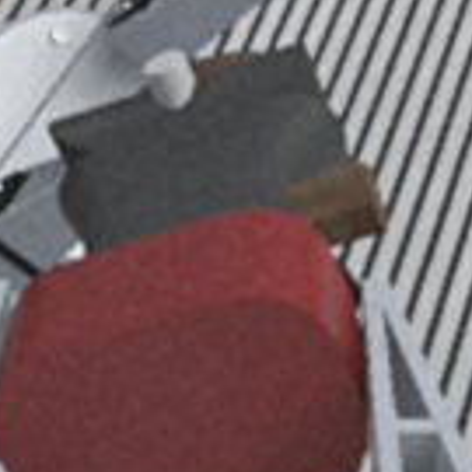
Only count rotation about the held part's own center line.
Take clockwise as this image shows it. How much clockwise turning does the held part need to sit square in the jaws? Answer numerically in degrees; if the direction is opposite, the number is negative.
20
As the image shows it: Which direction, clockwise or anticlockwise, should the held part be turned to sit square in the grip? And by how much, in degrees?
20° clockwise
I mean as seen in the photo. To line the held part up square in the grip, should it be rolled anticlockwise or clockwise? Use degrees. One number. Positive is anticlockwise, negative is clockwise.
-20
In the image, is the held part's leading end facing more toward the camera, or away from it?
away
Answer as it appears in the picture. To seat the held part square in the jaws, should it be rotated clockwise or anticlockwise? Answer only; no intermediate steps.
clockwise
